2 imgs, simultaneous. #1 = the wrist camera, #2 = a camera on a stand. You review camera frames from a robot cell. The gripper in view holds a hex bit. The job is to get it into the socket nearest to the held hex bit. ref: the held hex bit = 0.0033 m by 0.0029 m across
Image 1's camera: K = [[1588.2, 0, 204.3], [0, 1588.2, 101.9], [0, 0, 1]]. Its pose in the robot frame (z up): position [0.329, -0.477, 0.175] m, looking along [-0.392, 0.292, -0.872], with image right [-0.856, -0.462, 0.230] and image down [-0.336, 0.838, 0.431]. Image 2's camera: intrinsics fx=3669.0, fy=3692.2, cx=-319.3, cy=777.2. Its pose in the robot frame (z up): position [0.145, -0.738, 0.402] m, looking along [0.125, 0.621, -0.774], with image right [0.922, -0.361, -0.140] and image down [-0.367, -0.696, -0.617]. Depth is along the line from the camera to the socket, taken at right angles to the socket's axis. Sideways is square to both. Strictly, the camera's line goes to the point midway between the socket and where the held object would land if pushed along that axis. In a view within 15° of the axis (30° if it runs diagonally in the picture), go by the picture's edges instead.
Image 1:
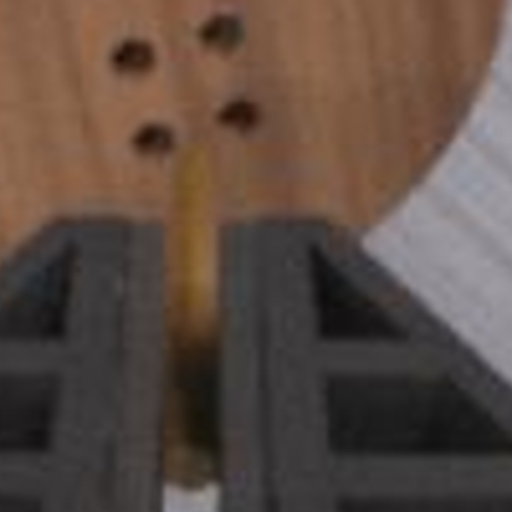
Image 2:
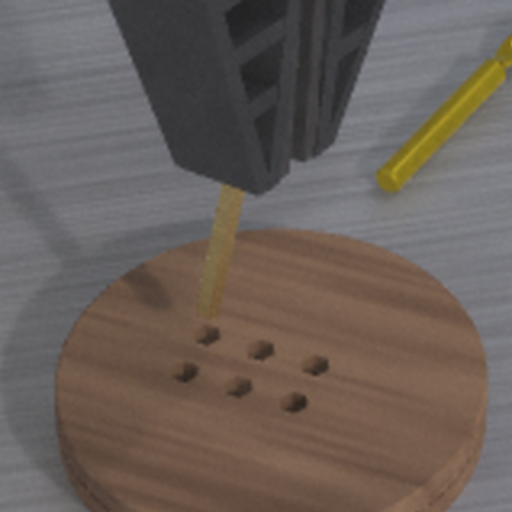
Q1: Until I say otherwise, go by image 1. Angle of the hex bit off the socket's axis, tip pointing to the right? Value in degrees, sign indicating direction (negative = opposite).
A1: 11
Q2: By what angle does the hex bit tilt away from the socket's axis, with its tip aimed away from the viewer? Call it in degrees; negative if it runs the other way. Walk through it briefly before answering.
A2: Tip at (193,160)
30 mm back along its center line: (191,382)
If it were straight, that would be at (312,407)
The difference has a component of 64.0 px toward the viewer
At about 14.06 px/mm, that's 64.0 / 14.06 = 4.6 mm
Its rear end leans asin(4.6 / 30) = 9° that way, so its tip points away from the viewer
Final answer: 9
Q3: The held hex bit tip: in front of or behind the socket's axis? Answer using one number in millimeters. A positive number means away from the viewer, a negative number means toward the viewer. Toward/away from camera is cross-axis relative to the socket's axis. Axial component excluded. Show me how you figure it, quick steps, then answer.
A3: Image 1: tip at (193,160), socket at (154,143)
Image 2: tip at (207,312), socket at (206,335)
Let g be the gap along the axis, d the offset away from image 1's camera, and s the offset to the right in image 1
s ≈ 2.1 mm
In image 1 it looks 2.3 mm out along the axis: 0.5 g + 0.87 d - 0.02 s = 2.3
In image 2 it looks 2.7 mm out along the axis: 0.71 g + 0.19 d - 0.68 s = 2.7
Solving: g = 6.0 mm, d = -0.8 mm
Final answer: -0.8
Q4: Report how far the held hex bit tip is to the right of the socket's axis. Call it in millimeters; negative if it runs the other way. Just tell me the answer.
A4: 2.1
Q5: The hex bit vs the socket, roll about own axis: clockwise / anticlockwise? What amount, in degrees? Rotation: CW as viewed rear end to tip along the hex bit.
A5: Hard to tell from this view: probably between 17 degrees clockwise and 12 degrees anticlockwise. I'd look again from closer, or from another side.
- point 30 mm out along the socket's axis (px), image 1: (255,370)
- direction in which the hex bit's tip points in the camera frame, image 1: [0.00, -0.38, 0.93]
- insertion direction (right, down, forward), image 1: [-0.23, -0.43, 0.87]
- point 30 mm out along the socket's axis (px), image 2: (199,155)
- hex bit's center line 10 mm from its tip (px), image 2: (221,246)
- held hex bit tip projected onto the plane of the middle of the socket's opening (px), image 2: (209,347)
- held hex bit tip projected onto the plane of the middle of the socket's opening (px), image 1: (175,123)
